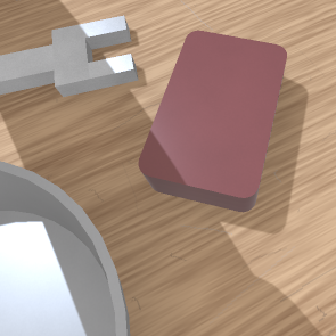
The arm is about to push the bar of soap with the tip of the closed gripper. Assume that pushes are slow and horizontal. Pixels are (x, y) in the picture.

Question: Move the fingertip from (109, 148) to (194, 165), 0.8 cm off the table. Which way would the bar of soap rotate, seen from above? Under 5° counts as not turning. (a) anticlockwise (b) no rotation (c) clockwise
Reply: a

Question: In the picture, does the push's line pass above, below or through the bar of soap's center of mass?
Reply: Below it

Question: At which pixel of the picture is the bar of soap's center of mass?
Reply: (219, 116)

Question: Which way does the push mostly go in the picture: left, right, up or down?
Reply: right
